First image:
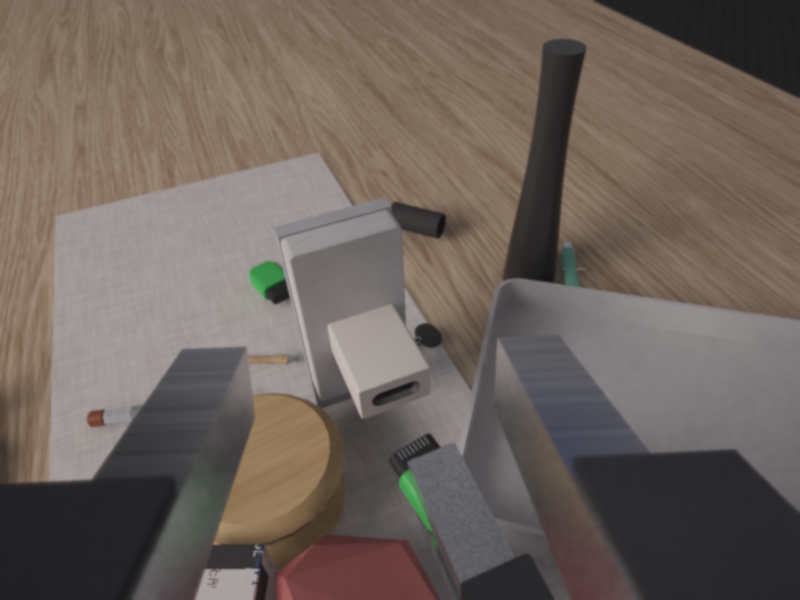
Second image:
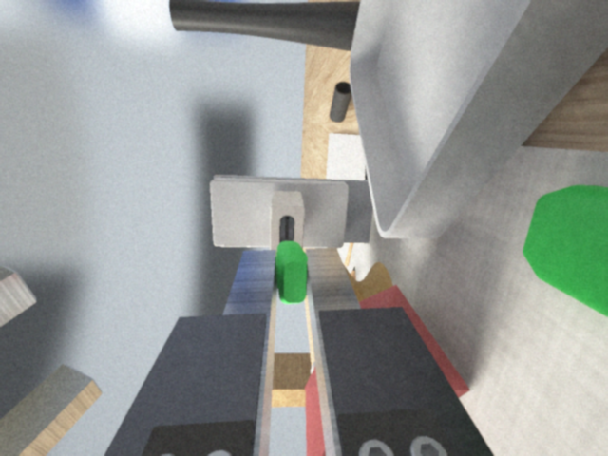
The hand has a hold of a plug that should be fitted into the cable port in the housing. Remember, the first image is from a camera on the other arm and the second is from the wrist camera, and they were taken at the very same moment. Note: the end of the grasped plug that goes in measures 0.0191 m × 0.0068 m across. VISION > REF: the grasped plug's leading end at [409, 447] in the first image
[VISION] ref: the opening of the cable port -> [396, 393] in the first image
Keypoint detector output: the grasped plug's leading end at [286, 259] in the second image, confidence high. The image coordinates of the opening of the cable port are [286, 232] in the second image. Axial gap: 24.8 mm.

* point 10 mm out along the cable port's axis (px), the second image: [287, 239]
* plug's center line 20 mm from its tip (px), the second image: [291, 271]
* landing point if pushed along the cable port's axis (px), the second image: [286, 240]
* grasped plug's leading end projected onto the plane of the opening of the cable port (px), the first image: [385, 397]

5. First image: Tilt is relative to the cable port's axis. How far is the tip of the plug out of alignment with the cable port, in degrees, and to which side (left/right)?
9 degrees, left

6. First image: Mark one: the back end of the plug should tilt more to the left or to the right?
left

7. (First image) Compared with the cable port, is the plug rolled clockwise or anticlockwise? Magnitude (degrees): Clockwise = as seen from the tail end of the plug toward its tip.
0 degrees

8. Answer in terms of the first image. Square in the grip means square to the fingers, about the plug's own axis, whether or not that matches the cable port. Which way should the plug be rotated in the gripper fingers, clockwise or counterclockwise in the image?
Counterclockwise

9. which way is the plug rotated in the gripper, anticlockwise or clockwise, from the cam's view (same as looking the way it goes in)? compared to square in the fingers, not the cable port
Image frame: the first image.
clockwise

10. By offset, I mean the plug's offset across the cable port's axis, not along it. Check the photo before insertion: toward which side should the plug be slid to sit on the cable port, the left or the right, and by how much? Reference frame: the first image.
The right, 5 mm

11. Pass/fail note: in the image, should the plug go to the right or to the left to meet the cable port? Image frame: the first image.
To the right

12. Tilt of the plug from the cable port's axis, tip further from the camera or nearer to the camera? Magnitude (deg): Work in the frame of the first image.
7 degrees nearer

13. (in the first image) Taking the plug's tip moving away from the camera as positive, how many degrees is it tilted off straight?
-7°
